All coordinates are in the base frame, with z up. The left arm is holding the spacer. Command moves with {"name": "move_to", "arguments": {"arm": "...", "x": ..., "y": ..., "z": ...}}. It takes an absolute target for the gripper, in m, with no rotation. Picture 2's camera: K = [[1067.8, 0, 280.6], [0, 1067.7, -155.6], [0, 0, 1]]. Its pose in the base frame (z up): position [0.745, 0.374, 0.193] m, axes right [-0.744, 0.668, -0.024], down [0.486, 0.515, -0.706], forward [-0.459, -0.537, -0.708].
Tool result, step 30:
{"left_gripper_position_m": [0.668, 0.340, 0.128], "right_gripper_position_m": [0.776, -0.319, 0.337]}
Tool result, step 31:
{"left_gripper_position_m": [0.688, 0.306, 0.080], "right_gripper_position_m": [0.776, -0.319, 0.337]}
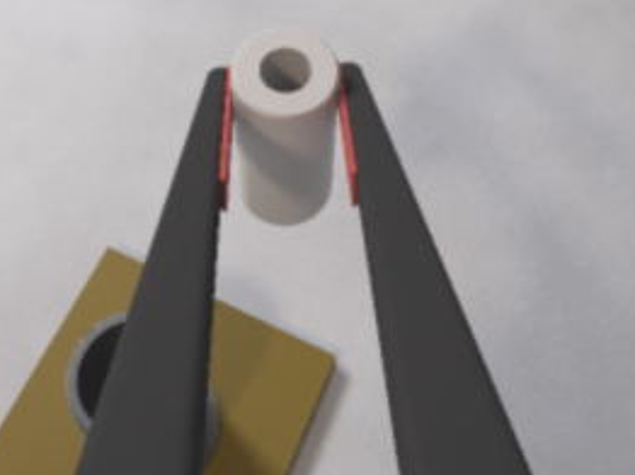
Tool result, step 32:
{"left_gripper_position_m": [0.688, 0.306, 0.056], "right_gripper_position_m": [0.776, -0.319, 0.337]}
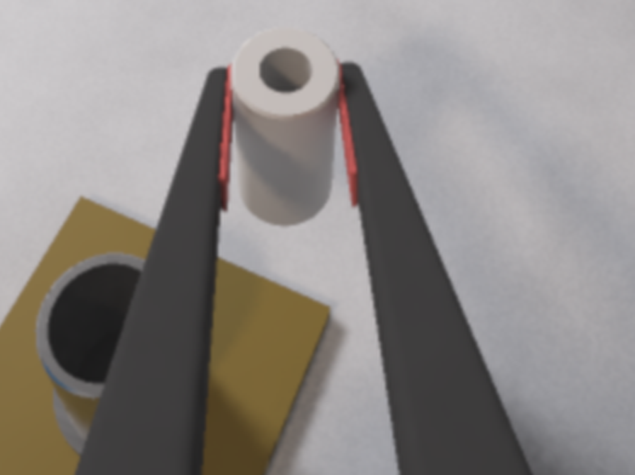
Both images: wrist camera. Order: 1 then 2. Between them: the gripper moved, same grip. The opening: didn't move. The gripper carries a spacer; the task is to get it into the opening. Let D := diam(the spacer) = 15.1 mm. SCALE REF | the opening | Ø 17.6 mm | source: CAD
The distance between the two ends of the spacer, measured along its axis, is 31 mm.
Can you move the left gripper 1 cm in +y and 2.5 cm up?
{"name": "move_to", "arguments": {"arm": "left", "x": 0.688, "y": 0.316, "z": 0.081}}

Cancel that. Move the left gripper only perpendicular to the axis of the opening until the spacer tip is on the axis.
{"name": "move_to", "arguments": {"arm": "left", "x": 0.721, "y": 0.303, "z": 0.056}}
